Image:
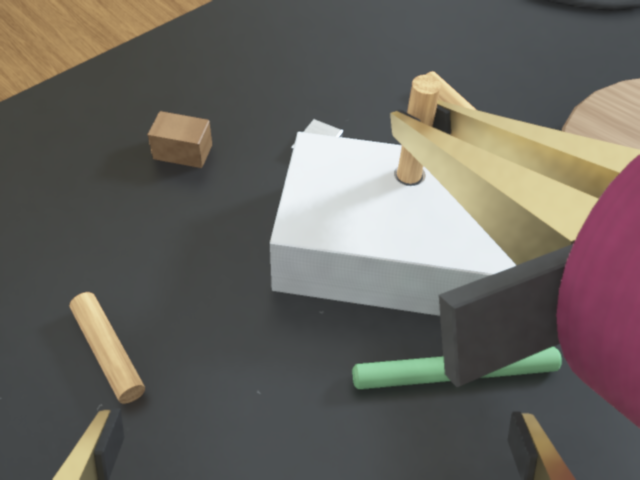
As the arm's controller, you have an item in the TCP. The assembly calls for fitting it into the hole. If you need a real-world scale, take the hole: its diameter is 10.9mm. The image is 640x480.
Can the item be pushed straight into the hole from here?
Yes. It's lined up and straight, so push it straight in.
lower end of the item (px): (409, 174)
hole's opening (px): (409, 174)
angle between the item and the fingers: 65 degrees
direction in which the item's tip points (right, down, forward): [-0.03, 0.61, 0.79]
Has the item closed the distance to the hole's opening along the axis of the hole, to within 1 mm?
yes
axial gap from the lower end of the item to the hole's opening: 0.2 mm
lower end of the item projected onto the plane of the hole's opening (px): (409, 174)
